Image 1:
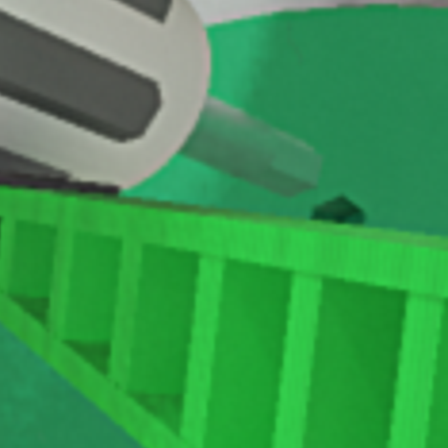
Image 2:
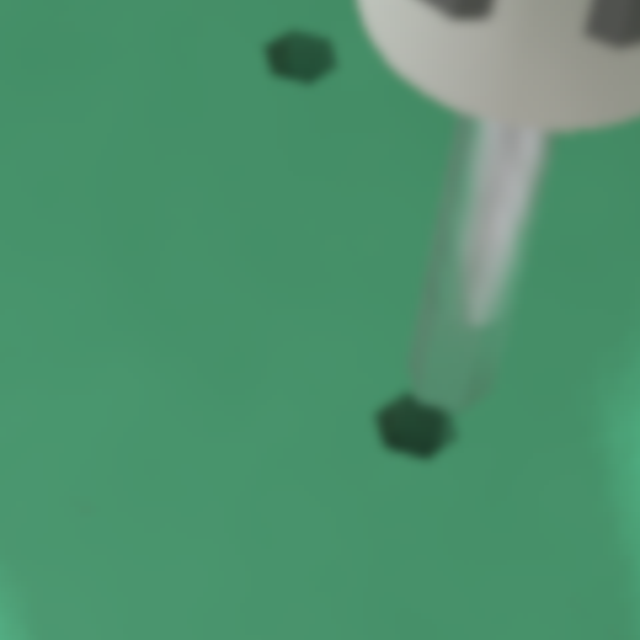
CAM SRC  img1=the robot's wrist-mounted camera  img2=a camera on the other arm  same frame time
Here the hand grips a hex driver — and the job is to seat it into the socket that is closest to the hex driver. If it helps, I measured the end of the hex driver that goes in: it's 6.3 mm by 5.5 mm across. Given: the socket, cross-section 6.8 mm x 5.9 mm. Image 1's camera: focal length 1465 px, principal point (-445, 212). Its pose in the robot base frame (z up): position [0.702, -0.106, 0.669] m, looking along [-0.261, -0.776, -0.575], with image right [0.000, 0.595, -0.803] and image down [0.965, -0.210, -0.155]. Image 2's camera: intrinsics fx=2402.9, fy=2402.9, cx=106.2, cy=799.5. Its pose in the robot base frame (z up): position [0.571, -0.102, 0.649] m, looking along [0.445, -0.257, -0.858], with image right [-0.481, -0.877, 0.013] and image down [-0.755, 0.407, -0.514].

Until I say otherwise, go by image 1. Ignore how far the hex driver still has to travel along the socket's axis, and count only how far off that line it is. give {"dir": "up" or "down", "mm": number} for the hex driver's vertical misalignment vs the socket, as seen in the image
{"dir": "up", "mm": 4.3}

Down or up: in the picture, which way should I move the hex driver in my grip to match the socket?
down

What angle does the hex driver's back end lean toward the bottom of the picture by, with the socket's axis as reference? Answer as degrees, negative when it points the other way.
-3

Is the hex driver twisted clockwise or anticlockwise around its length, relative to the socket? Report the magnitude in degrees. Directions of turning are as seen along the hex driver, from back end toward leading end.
0 degrees
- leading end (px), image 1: (296, 169)
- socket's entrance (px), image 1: (336, 225)
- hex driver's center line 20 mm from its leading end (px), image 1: (194, 125)
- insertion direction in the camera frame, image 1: [0.80, 0.16, 0.57]
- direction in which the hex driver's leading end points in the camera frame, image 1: [0.79, 0.20, 0.58]
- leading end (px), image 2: (449, 381)
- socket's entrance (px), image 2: (415, 426)
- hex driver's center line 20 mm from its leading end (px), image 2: (494, 184)
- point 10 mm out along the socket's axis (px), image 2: (433, 336)
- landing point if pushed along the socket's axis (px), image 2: (430, 471)
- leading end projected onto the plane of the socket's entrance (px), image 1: (343, 185)

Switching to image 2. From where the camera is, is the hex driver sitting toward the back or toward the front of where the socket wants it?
front
